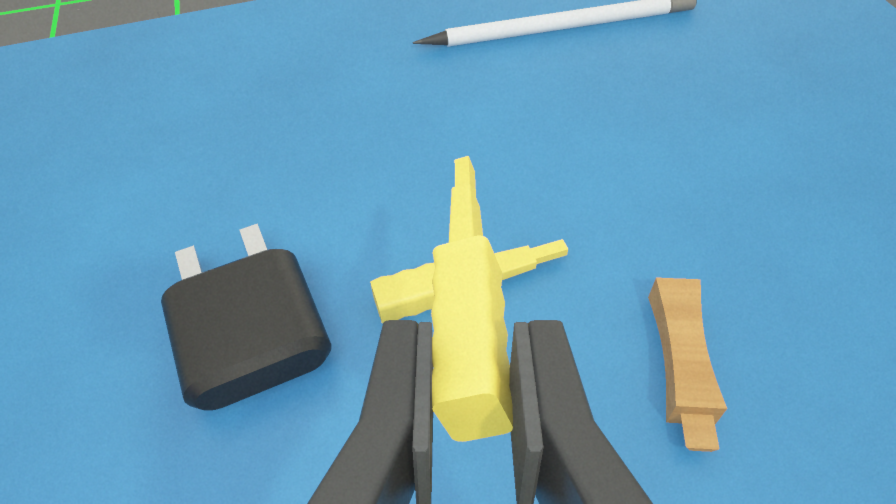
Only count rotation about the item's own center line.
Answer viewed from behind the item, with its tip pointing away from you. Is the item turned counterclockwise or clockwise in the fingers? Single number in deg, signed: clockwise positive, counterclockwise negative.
-20

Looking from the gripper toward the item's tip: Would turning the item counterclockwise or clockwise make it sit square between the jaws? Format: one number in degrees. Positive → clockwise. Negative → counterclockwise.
20

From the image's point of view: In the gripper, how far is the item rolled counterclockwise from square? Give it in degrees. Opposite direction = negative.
20

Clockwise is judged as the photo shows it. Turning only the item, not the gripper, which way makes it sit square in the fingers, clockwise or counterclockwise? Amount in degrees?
20° clockwise
